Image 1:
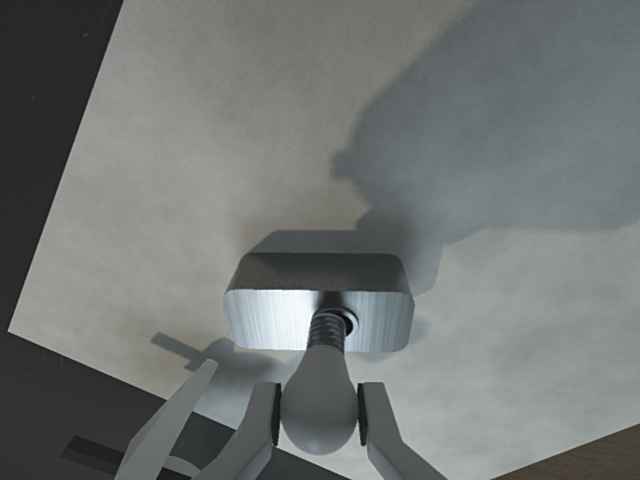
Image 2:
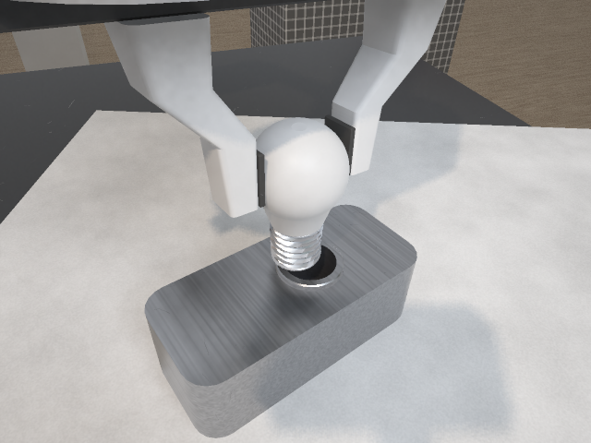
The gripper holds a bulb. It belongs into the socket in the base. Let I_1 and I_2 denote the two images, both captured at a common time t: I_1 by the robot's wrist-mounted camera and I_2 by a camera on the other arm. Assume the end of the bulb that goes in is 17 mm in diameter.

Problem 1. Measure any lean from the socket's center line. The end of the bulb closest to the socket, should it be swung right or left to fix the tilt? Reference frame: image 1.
It should be swung left.

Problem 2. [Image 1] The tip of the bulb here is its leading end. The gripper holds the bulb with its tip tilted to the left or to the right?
The tip is tilted to the right.

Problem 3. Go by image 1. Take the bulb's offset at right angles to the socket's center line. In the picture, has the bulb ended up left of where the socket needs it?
Yes

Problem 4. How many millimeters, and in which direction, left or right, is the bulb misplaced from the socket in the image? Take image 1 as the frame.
3.1 mm, left

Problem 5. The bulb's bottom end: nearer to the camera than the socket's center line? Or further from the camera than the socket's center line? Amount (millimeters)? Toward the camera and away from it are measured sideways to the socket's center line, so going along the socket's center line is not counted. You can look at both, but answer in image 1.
4.0 mm nearer

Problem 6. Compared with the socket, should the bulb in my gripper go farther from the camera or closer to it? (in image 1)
It should go farther from the camera.

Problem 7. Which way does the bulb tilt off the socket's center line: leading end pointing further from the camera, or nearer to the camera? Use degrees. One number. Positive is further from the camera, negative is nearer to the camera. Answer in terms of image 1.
-5

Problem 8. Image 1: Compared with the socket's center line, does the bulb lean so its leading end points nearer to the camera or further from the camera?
Nearer

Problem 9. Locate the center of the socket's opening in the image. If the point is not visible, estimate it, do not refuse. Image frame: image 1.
[334, 326]

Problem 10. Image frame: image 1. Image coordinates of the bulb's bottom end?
[328, 324]

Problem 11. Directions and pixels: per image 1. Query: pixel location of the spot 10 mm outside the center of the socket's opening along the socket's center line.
[334, 344]

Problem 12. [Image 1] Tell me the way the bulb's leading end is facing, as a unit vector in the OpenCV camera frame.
[0.11, -0.55, 0.83]

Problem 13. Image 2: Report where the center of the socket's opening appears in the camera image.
[309, 260]

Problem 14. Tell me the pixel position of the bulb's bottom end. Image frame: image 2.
[295, 252]

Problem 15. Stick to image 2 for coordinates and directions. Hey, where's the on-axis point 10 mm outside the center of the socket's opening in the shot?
[311, 238]

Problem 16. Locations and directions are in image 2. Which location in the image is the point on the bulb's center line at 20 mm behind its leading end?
[296, 209]

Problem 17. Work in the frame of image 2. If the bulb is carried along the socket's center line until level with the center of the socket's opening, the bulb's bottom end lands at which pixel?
[295, 257]

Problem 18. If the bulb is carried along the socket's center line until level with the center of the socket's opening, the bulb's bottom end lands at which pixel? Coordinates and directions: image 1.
[328, 320]
